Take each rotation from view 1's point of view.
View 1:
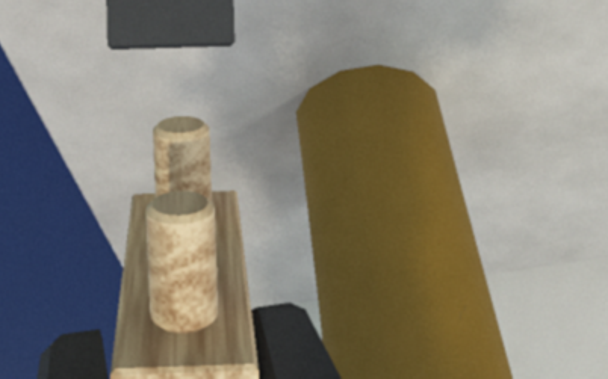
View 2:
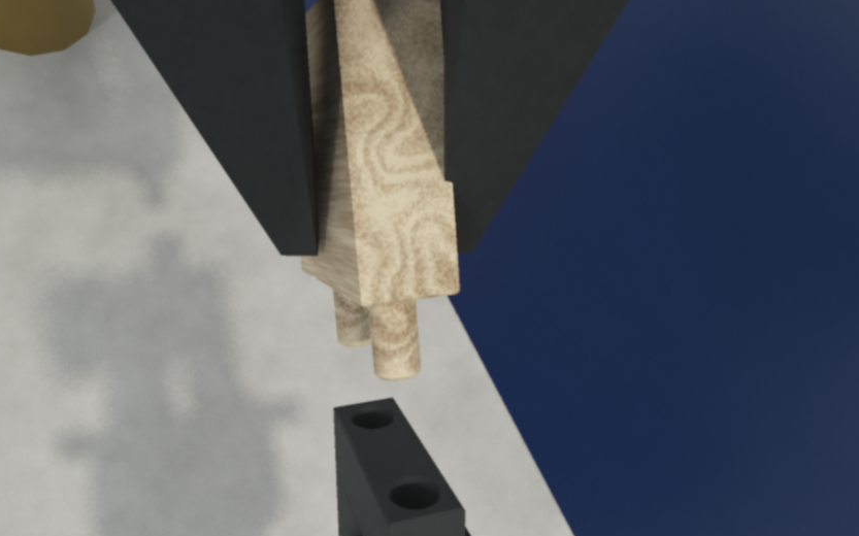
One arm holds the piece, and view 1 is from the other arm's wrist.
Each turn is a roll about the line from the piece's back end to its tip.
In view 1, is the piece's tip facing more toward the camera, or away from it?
Toward
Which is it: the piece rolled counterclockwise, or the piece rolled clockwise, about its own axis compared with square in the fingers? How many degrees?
17 degrees clockwise
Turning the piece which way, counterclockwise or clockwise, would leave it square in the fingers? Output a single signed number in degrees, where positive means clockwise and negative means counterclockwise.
-17
